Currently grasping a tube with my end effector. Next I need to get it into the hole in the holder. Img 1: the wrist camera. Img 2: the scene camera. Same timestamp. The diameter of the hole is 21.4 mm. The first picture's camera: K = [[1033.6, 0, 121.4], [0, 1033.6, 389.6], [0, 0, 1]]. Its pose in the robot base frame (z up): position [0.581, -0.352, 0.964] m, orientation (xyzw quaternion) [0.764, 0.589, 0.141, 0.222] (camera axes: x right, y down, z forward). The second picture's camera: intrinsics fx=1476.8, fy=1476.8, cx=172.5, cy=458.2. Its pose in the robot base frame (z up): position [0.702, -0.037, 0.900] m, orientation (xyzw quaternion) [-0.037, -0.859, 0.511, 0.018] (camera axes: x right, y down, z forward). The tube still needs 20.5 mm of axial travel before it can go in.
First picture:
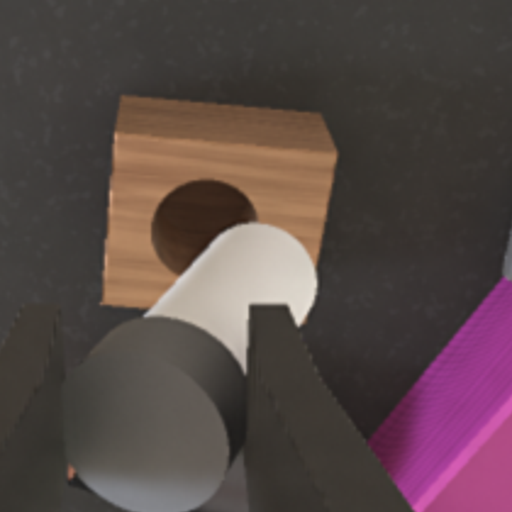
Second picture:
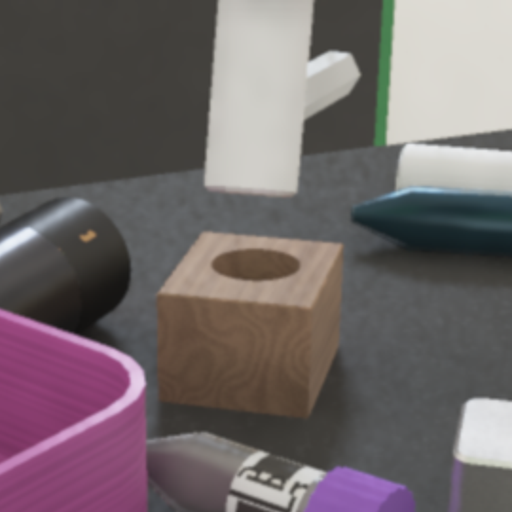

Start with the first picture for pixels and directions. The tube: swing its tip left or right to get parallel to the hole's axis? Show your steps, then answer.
Tip at [260, 277]
50 mm back along its center line: [161, 406]
If it were straight, that would be at [285, 427]
The difference has a component of 121.0 px left
At about 7.23 px/mm, that's 121.0 / 7.23 = 16.7 mm
Its tail end leans asin(16.7 / 50) = 20° that way, so its tip points right
=> Left
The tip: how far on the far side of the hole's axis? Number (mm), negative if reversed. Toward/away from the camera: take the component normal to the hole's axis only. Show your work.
The first picture: tip at [260, 277], hole at [205, 231]
The second picture: tip at [250, 193], hole at [255, 264]
Let g be the gap along the axis, d the offset away from the first picture's camera, and s the offset to the right in the first picture
s ≈ 9.2 mm
In the first picture it looks 8.8 mm out along the axis: 0.37 g + 0.93 d - 0.06 s = 8.8
In the second picture it looks 15.8 mm out along the axis: 0.93 g - 0.01 d - 0.36 s = 15.8
Solving: g = 20.6 mm, d = 1.9 mm
=> 1.9
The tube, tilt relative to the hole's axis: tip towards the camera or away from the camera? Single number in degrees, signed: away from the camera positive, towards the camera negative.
4
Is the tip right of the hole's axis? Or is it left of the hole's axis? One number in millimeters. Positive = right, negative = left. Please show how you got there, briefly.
Tip at [260, 277], hole at [205, 231]
Gap along the axis ≈ 20.5 mm
Pushed straight in, it lands at [252, 234]
Its miss has a component of 47.2 px right
Scale that way ≈ 5.13 px/mm
Offset = 47.2 / 5.13 = 9.2 mm
=> 9.2
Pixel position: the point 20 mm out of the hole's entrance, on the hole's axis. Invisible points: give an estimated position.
[207, 273]
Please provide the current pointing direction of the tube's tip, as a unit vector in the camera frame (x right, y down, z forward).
[0.38, -0.45, 0.81]
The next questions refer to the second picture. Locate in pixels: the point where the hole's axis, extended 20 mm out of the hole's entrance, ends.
[257, 183]
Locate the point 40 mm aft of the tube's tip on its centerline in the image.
[265, 10]
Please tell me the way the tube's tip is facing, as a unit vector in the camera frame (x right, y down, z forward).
[-0.08, 0.98, 0.16]
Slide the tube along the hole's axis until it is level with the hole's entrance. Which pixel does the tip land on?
[248, 278]
